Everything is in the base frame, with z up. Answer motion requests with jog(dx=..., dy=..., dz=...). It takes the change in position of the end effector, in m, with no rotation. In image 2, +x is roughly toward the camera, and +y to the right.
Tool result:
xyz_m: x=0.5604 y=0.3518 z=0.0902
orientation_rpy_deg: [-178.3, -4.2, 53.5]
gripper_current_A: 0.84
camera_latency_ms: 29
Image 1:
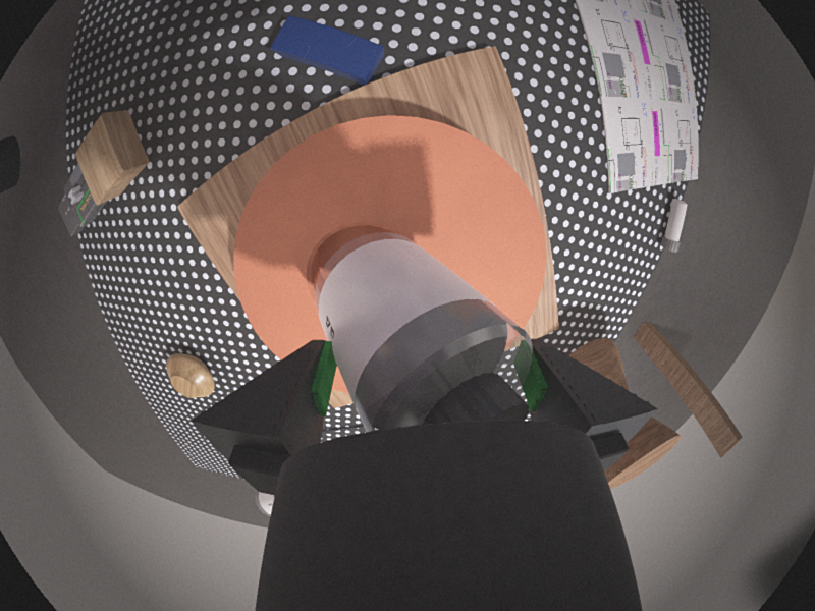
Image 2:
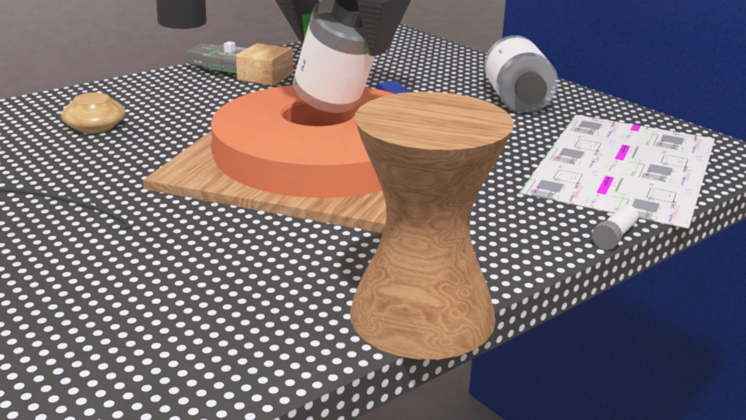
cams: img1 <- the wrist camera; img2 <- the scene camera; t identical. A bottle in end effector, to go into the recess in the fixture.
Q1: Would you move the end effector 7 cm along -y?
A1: jog(dx=0.0000, dy=-0.0700, dz=0.0000)
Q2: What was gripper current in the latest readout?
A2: 0.84 A
